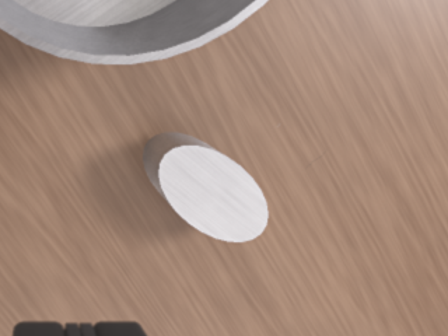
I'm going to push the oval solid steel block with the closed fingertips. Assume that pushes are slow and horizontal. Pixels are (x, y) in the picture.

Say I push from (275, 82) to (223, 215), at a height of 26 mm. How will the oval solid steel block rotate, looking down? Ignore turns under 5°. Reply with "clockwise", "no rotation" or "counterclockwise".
clockwise

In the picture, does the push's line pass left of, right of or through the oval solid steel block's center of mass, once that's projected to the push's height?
Right of it

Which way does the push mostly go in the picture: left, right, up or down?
down
